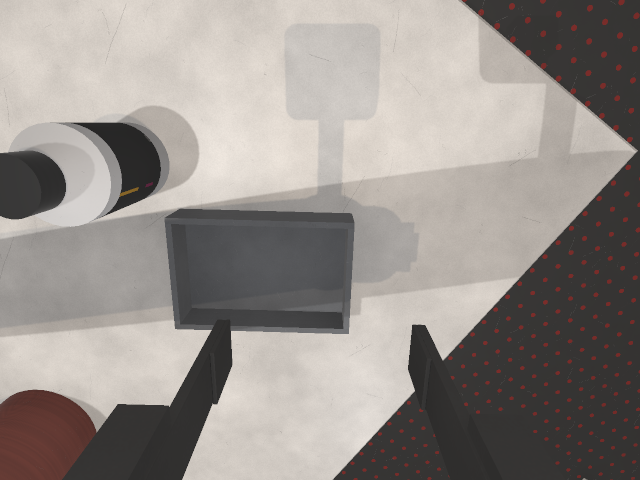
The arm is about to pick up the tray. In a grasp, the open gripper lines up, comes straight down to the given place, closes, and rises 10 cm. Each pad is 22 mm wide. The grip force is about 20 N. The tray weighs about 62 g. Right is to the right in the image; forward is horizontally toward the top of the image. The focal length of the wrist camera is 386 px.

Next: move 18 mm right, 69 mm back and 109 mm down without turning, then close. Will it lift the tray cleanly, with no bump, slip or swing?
No.

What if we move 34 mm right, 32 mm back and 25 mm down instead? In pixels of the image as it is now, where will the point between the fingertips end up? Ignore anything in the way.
[388, 373]

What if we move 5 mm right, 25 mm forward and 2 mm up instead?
[332, 292]

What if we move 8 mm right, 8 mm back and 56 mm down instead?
[335, 303]

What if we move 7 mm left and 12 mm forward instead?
[304, 317]
